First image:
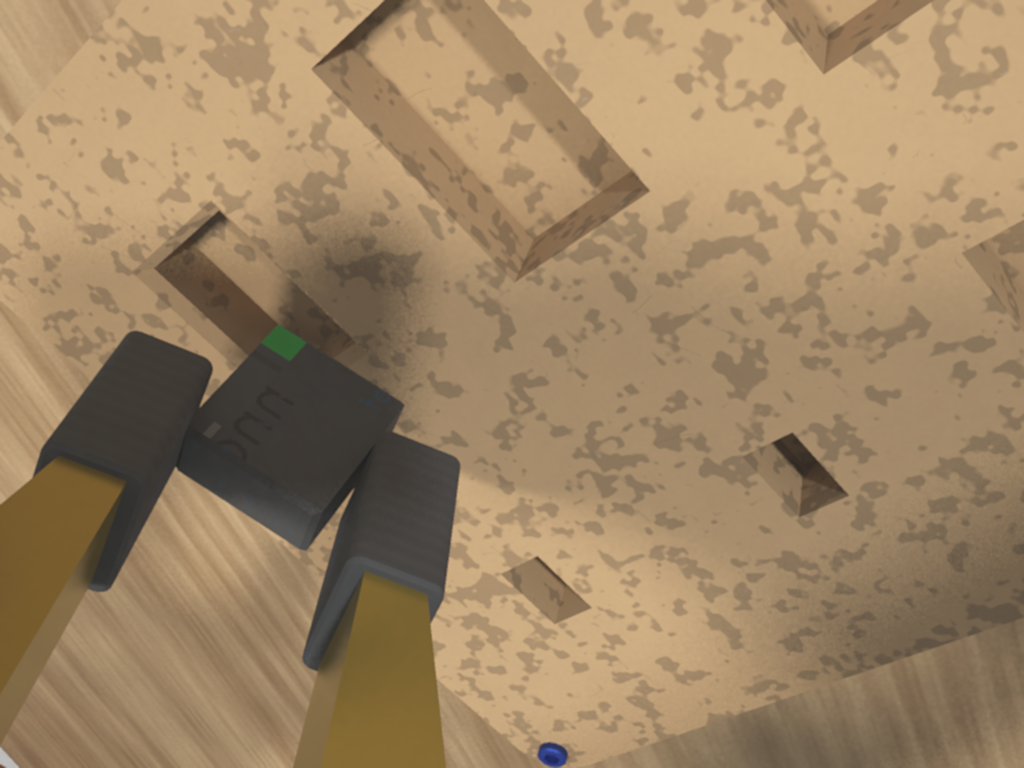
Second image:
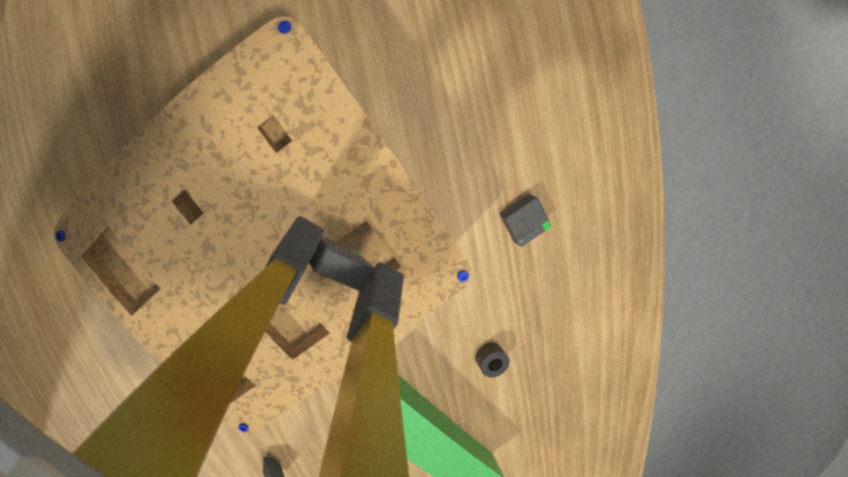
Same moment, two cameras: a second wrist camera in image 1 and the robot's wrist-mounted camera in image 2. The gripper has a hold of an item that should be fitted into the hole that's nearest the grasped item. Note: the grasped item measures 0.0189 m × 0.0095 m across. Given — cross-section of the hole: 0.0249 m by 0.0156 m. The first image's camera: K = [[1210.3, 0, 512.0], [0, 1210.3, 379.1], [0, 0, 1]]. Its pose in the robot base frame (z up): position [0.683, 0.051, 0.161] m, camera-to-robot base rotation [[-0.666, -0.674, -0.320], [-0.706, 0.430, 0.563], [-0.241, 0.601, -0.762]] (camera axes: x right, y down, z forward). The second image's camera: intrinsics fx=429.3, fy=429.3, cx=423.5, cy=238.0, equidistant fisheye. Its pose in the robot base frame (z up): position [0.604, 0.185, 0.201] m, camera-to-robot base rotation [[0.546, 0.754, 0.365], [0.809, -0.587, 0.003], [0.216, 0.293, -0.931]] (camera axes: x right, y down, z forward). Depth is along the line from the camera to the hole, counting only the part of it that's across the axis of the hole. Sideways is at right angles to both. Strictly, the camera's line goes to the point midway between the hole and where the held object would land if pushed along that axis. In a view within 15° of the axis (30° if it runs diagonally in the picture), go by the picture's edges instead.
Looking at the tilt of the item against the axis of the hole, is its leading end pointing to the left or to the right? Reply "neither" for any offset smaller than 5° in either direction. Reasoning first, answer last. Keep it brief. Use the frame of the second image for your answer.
Leading end at (332, 254)
20 mm back along its center line: (345, 270)
If it were straight, that would be at (333, 274)
The difference has a component of 12.6 px to the right
At about 2.99 px/mm, that's 12.6 / 2.99 = 4.2 mm
Its tail end leans asin(4.2 / 20) = 12° that way, so its leading end points to the left
So: Left
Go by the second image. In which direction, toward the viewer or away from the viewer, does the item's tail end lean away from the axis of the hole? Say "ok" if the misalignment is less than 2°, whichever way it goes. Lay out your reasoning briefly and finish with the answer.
Leading end at (332, 254)
20 mm back along its center line: (345, 270)
If it were straight, that would be at (333, 274)
The difference has a component of 1.1 px toward the viewer
At about 2.81 px/mm, that's 1.1 / 2.81 = 0.4 mm
Its tail end leans asin(0.4 / 20) = 1° that way, so its leading end points away from the viewer
So: ok
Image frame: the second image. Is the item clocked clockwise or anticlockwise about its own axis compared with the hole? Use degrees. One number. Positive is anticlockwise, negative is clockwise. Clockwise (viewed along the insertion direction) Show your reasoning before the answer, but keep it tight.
Across its leading end, its midline runs from (327, 263) to (336, 244)
Matched to the hole, that would run from (324, 261) to (340, 247)
So it's rolled about 24° anticlockwise
So: +24
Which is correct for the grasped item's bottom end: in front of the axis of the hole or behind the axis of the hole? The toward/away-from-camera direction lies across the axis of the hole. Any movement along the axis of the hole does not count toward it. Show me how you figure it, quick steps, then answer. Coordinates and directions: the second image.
The second image: leading end at (332, 254), hole at (369, 256)
The first image: leading end at (336, 382), hole at (249, 312)
Let g be the gap along the axis, d the offset away from the second image's camera, and s the offset to the right in the second image
s ≈ -14.0 mm
In the second image it looks -4.8 mm out along the axis: 0.35 g + 0.93 d + 0.11 s = -4.8
In the first image it looks 1.0 mm out along the axis: 0.69 g - 0.46 d + 0.56 s = 1.0
Solving: g = 8.4 mm, d = -6.7 mm
So: In front
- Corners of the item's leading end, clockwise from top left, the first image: (285, 327), (401, 401), (385, 436), (274, 365)
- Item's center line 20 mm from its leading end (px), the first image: (247, 488)
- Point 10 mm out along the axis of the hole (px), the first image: (217, 355)
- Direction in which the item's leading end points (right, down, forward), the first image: [0.43, -0.62, 0.66]
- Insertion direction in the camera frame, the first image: [0.24, -0.60, 0.76]
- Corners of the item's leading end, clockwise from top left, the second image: (316, 235), (356, 254), (346, 272), (307, 254)
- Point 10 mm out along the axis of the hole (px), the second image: (371, 265)
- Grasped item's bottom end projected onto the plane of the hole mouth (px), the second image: (331, 247)
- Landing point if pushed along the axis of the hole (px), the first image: (358, 344)
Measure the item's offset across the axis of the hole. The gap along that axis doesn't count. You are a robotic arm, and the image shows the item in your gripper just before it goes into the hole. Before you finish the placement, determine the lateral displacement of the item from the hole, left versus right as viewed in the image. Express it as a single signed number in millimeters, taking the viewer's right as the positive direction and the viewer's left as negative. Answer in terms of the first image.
+14.4 mm
